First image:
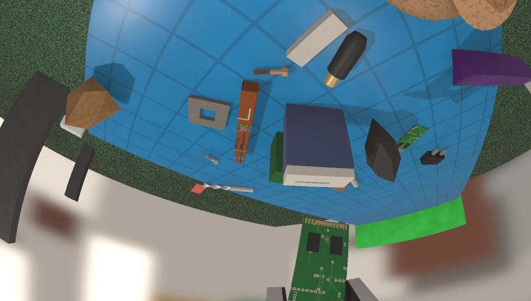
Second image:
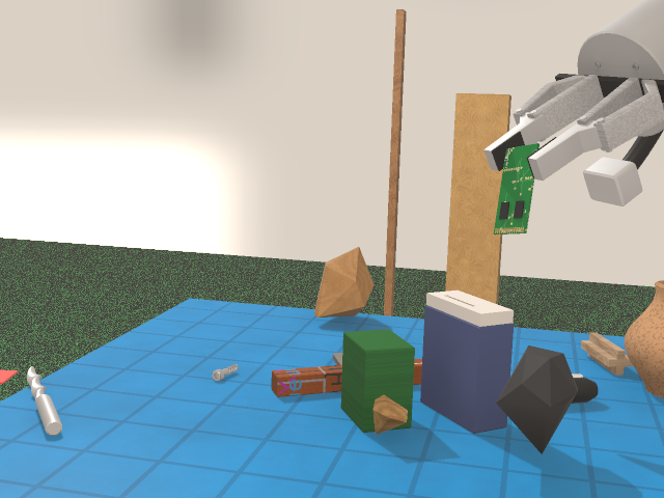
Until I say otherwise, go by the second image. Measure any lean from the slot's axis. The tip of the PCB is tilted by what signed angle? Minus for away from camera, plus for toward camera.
+18°
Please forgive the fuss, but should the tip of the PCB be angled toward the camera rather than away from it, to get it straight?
No
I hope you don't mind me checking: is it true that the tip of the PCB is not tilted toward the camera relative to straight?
No
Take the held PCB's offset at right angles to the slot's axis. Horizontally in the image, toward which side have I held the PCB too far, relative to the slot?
The right.
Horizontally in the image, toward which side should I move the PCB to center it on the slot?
The left.
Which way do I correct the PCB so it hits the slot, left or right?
left
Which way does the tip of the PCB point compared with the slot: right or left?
Left
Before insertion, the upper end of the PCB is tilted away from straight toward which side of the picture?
Right
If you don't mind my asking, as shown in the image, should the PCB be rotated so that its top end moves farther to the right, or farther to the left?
Its top end should move 5° farther to the left.
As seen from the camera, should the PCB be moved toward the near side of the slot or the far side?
near
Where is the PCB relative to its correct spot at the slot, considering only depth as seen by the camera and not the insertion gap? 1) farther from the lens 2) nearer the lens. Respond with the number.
1
